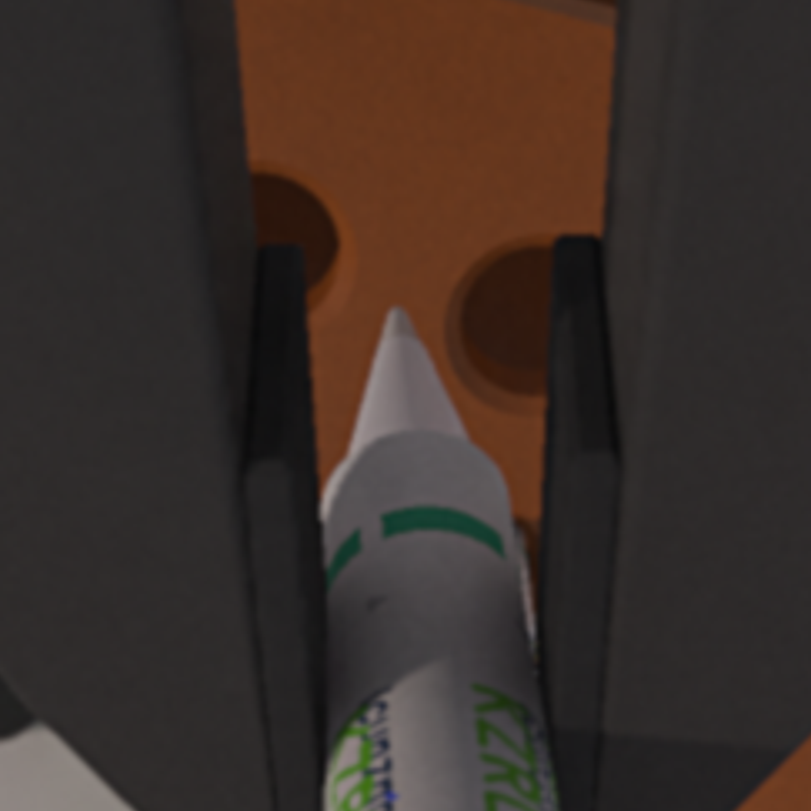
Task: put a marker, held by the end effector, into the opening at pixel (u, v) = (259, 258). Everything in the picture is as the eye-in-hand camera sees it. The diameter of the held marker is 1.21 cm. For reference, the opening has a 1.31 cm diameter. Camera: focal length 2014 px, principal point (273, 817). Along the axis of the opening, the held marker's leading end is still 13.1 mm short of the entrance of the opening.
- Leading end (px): (397, 314)
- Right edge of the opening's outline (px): (340, 263)
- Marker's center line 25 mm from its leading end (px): (413, 488)
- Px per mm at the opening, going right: 12.4
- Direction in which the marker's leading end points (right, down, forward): [0.01, -0.65, 0.76]
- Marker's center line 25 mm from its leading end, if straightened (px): (398, 459)
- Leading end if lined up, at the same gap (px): (250, 319)
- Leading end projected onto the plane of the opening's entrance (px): (396, 253)
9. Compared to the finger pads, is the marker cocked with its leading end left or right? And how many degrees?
3° left
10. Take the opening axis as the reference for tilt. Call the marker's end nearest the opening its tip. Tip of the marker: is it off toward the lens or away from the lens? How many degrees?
Toward the lens, 5°
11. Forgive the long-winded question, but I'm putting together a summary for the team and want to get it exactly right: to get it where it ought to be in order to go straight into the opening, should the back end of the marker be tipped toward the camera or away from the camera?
Toward
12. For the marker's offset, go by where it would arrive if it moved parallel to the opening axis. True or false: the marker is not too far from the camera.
True
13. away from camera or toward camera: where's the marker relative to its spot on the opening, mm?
toward camera, 1 mm
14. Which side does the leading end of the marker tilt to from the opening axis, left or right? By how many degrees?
3° left
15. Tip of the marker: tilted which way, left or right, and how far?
3° to the left
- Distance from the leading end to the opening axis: 11 mm
